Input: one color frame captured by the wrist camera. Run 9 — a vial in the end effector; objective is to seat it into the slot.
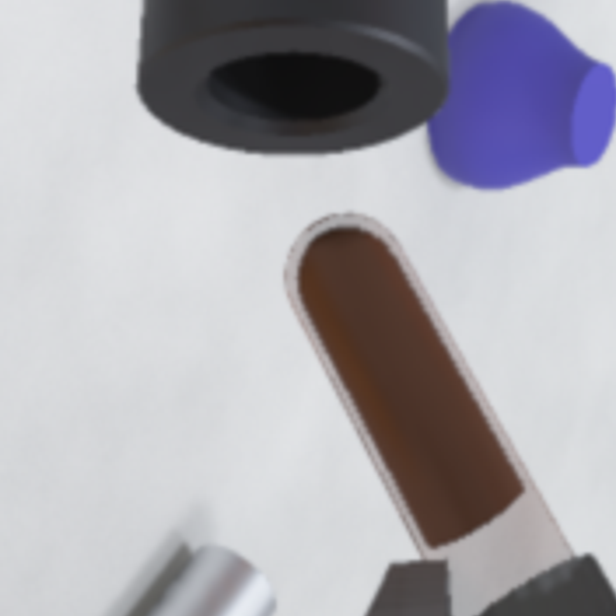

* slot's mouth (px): (293, 95)
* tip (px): (318, 225)
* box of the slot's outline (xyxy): [206, 57, 380, 131]
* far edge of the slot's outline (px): (293, 131)
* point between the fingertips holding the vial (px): (561, 613)
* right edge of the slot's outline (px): (380, 96)
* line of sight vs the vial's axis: 69°
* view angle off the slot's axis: 65°
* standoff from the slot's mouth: 7.9 mm
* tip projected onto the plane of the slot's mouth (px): (320, 119)

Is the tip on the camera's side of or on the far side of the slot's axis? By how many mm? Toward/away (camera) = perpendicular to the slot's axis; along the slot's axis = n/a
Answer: 3.9 mm to the far side

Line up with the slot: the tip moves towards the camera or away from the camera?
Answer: towards

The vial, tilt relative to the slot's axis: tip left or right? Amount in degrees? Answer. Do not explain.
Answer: 27° left

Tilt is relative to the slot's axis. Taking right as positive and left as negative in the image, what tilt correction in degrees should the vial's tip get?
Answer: 27°
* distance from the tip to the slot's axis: 4.3 mm
